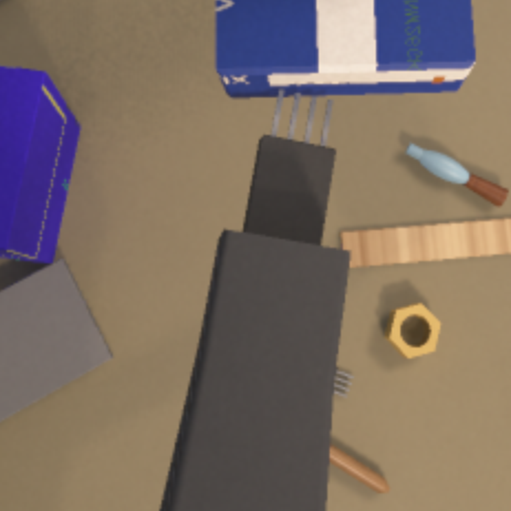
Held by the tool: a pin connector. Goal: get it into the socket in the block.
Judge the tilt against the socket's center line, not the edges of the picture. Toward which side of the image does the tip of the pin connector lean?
Right

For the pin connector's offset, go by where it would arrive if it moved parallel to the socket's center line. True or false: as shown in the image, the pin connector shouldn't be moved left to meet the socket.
True

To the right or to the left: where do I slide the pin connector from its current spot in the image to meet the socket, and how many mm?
To the right, 2 mm

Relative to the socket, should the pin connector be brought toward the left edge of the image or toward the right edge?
It should be brought toward the right edge.

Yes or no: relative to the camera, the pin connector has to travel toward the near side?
Yes
